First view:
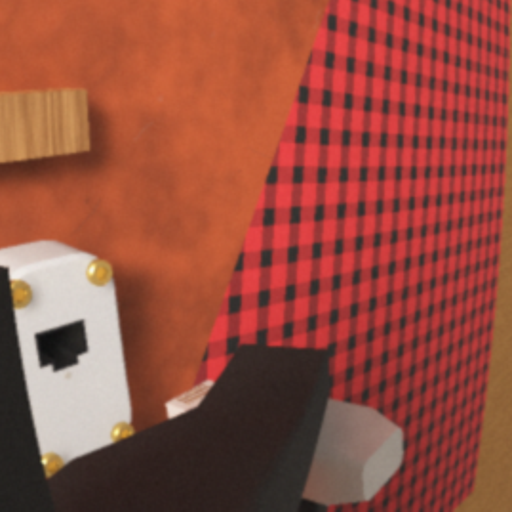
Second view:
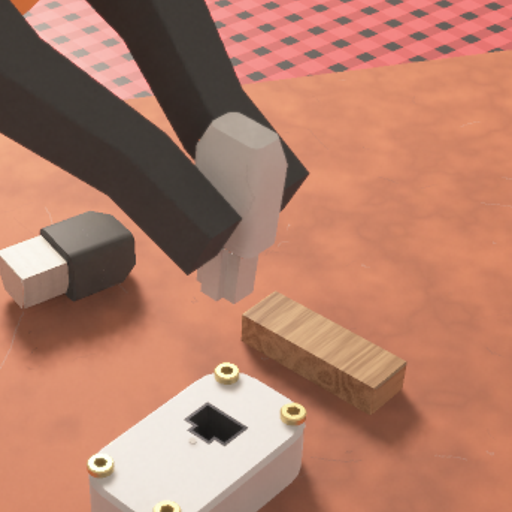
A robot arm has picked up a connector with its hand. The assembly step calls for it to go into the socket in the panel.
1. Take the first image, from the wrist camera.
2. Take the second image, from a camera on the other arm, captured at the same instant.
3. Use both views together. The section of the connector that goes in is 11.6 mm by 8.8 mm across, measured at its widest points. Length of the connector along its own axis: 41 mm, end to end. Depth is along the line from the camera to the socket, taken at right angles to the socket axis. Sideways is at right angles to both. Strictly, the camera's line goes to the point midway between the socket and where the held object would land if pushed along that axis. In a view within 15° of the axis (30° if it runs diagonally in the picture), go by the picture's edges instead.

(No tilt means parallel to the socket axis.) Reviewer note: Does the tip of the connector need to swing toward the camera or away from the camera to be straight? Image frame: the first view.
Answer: The tip needs to swing 1.7° away from the camera.
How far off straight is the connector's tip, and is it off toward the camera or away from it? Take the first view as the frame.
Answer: 1.7°, toward the camera
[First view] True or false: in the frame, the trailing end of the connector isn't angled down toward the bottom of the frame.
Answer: True
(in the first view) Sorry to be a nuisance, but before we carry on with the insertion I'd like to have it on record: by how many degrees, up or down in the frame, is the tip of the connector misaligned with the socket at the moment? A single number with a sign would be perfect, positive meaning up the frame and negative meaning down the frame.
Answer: -4.4°
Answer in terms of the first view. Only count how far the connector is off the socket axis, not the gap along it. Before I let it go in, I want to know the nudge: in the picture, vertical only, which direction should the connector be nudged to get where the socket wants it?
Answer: Down
